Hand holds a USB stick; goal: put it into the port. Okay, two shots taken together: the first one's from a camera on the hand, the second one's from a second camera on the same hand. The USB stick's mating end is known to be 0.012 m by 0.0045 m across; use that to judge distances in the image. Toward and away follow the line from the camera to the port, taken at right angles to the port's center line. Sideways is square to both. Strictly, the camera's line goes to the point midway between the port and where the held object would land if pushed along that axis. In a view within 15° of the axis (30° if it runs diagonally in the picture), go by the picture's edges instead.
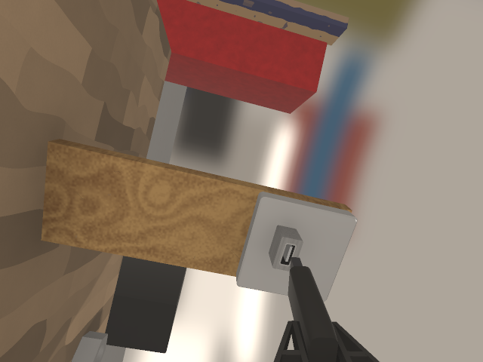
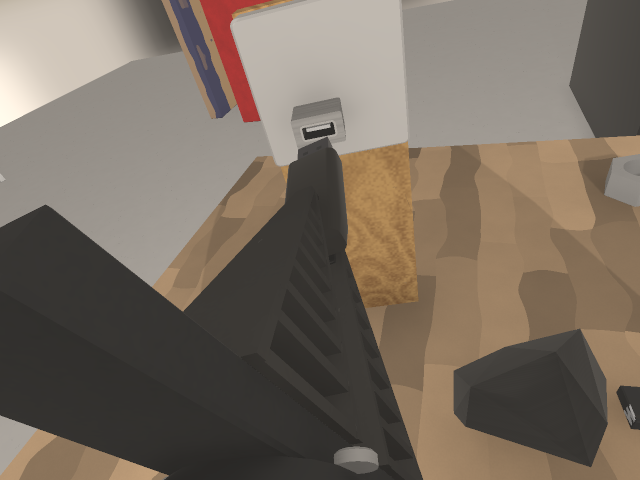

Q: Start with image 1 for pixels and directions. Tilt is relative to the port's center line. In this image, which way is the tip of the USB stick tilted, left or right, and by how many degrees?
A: Right, 3.1 degrees

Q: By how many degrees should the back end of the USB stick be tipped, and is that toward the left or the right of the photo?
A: 3.1°, toward the right.

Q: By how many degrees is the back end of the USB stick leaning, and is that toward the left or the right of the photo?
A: 3.1°, toward the left.

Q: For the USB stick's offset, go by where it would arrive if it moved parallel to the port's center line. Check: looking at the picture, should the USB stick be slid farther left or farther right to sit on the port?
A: Farther left

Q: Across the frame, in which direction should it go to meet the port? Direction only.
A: left

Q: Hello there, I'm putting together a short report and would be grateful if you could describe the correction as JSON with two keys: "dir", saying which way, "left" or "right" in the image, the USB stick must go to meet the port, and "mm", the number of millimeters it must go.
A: {"dir": "left", "mm": 0.7}

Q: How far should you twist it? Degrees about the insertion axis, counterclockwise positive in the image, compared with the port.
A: -13.2

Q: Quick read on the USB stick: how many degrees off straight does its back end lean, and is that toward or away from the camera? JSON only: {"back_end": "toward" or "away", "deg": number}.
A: {"back_end": "toward", "deg": 1.9}

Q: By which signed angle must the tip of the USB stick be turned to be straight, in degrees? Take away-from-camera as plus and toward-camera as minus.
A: -1.9°

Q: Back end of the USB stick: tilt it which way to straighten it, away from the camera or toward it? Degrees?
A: Away from the camera, 1.9°

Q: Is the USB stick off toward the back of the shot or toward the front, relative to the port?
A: Toward the front
